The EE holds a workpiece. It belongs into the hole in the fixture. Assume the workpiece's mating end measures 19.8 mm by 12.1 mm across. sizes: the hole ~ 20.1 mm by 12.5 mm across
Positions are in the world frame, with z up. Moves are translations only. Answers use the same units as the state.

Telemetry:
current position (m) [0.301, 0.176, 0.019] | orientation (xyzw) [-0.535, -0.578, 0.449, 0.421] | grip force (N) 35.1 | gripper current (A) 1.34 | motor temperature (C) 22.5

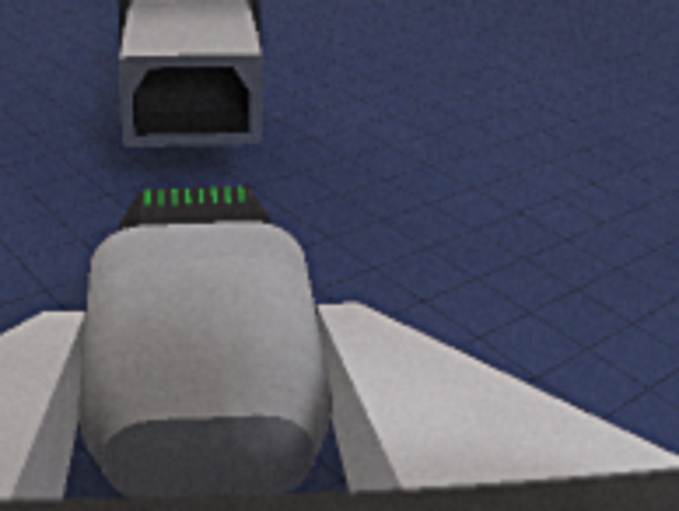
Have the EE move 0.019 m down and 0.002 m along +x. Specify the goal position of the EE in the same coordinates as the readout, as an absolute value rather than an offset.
[0.303, 0.176, 0.000]

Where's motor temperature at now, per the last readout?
22.5 C
